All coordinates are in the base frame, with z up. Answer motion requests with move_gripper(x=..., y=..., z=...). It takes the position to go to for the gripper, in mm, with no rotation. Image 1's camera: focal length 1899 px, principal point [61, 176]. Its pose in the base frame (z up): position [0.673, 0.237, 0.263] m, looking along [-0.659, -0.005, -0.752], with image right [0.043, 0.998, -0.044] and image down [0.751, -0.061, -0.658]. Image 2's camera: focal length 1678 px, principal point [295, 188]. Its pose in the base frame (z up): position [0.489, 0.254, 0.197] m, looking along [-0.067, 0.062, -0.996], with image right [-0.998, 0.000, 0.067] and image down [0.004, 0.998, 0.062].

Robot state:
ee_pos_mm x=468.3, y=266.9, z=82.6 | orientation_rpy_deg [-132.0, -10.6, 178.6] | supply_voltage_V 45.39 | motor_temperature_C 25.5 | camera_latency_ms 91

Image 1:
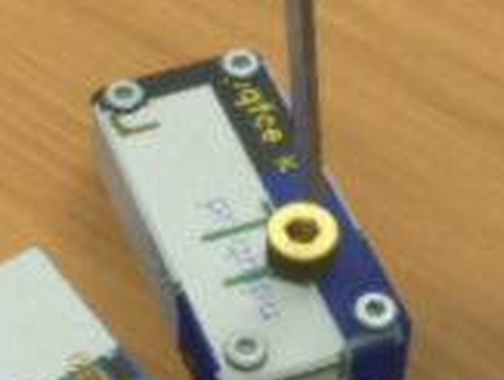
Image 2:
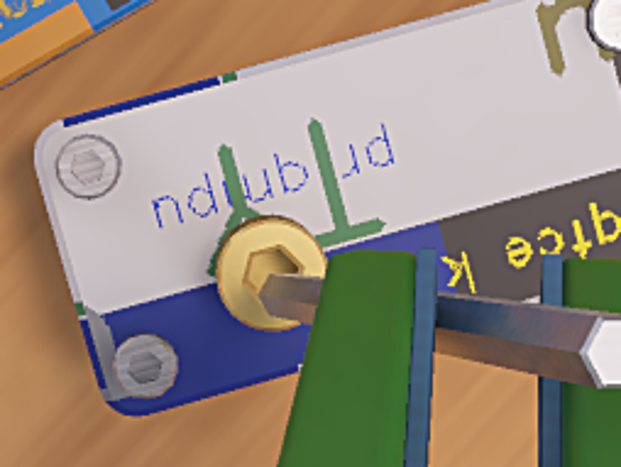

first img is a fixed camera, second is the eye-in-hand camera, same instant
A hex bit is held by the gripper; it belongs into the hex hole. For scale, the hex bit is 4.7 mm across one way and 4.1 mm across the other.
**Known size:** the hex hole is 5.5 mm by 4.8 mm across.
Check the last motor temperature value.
25.5 C

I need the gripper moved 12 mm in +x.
move_gripper(x=480.3, y=266.9, z=82.6)

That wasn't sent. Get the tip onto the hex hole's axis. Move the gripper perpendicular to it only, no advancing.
move_gripper(x=468.6, y=265.9, z=82.6)
